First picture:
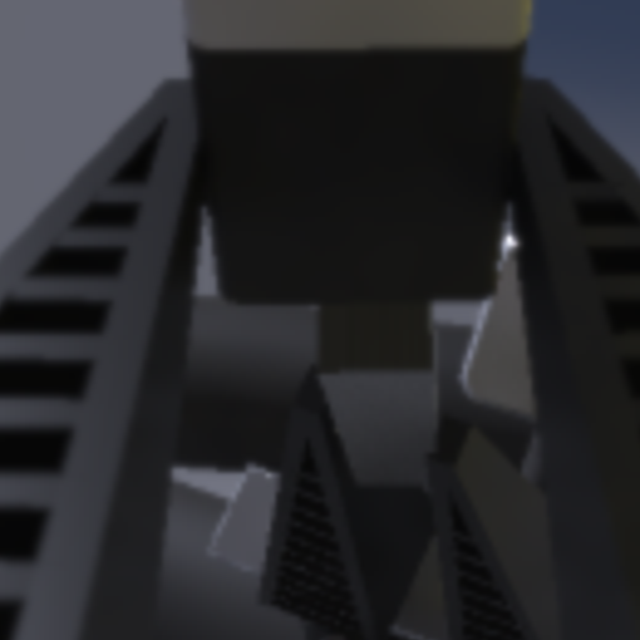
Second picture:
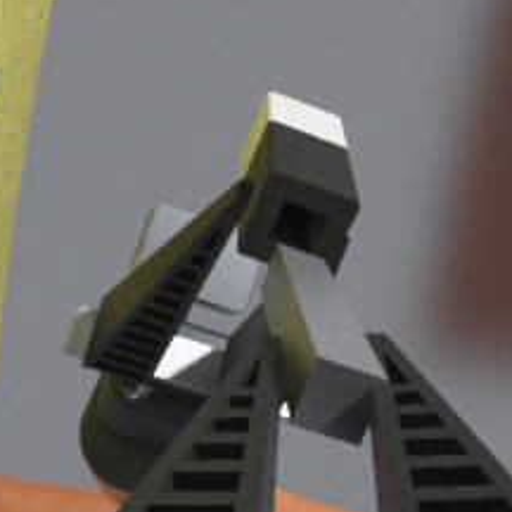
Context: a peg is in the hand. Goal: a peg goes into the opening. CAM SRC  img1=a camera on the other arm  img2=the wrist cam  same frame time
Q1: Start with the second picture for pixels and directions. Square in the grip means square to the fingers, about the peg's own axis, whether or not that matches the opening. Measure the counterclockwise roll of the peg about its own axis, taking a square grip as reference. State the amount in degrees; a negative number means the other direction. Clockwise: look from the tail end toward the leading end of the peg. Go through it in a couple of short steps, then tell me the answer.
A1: Across its leading end, its midline runs from x=268, y=265 to x=314, y=282
Square in the fingers, that would run from x=267, y=275 to x=316, y=272
So it's rolled about 23° clockwise
Answer: -23
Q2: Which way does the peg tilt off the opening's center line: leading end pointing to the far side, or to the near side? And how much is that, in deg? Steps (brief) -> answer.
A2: Leading end at x=291, y=274
50 mm back along its center line: x=315, y=338
If it were straight, that would be at x=300, y=401
The difference has a component of 56.4 px to the near side
At about 4.36 px/mm, that's 56.4 / 4.36 = 12.9 mm
Its tail end leans asin(12.9 / 50) = 15° that way, so its leading end points to the far side
Answer: Far side, 15 deg
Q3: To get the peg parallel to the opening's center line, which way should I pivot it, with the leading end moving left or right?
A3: Right
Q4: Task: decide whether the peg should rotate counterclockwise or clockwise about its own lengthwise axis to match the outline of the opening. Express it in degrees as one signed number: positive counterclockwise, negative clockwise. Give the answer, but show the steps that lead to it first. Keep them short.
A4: Across its leading end, its midline runs from x=268, y=265 to x=314, y=282
Matched to the opening, that would run from x=269, y=265 to x=314, y=282
So it's rolled about 0°
Answer: 0
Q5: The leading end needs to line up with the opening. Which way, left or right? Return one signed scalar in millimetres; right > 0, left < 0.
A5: 2.4
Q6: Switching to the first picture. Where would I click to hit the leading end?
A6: x=374, y=316
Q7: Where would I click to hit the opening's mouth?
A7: x=357, y=184
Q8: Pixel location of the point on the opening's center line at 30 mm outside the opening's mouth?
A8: x=357, y=335
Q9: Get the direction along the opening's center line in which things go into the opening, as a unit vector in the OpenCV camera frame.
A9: [-0.02, -0.57, -0.82]
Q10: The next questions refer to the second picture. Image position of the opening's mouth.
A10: x=298, y=228
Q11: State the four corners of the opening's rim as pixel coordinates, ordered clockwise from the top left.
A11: x=285, y=200, x=329, y=216, x=310, y=255, x=267, y=239
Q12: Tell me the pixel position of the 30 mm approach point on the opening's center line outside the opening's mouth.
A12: x=302, y=285
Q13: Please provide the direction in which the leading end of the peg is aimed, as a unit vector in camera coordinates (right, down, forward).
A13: [-0.08, -0.29, 0.95]
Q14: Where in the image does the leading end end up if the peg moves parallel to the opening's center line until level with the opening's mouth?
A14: x=289, y=231
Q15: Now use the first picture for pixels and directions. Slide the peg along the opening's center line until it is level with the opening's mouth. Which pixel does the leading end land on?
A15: x=376, y=199
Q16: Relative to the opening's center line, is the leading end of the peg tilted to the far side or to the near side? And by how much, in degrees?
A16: Near side, 15 deg
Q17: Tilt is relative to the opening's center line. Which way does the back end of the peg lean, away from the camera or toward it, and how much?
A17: Away from the camera, 15 degrees.
